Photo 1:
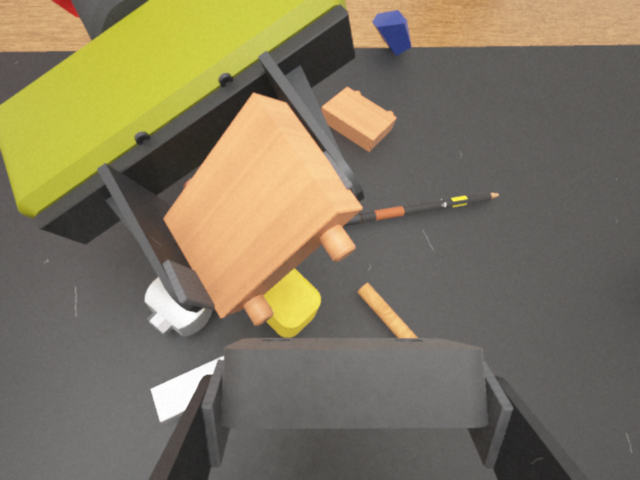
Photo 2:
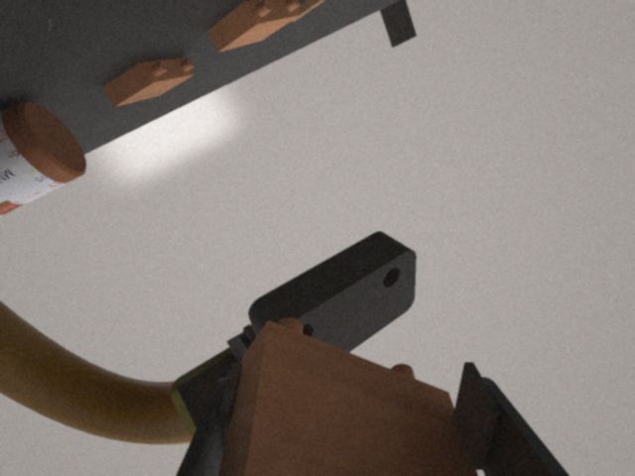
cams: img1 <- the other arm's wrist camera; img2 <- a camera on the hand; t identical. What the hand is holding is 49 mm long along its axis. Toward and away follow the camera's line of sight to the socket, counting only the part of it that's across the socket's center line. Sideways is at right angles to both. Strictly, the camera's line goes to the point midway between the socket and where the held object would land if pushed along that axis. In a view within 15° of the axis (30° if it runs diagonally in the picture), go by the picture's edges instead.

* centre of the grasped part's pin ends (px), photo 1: [301, 290]
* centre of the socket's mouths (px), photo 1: [342, 340]
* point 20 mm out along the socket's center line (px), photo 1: [342, 270]
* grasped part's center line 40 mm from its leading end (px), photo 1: [234, 185]
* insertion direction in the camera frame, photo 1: [0.00, 0.98, -0.19]
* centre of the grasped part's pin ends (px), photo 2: [347, 348]
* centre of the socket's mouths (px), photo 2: [350, 304]
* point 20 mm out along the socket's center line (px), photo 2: [393, 343]
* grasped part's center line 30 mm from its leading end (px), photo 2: [359, 459]
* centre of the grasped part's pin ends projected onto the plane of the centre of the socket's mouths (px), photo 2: [320, 320]
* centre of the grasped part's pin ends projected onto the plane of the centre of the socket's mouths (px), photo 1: [301, 339]
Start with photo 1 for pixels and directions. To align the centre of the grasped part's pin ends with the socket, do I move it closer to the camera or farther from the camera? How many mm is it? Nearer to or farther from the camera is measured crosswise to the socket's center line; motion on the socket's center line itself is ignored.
closer, 1 mm
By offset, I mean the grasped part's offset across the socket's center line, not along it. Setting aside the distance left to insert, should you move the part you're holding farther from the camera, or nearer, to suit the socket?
Nearer
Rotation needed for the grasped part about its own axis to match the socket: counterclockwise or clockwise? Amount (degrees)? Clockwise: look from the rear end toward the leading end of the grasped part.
counterclockwise, 39°
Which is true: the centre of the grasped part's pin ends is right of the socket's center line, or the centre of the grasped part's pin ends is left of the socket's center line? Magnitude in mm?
left, 12 mm
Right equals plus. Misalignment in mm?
-12 mm
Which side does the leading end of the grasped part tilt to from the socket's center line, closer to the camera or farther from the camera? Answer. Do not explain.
closer
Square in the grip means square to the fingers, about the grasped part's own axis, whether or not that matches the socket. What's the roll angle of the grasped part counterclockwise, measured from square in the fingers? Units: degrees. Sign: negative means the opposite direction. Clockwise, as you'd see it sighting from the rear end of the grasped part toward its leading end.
-30
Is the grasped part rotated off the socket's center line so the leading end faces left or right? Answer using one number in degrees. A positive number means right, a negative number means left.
34
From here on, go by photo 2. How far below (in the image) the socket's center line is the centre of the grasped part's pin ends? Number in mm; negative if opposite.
10
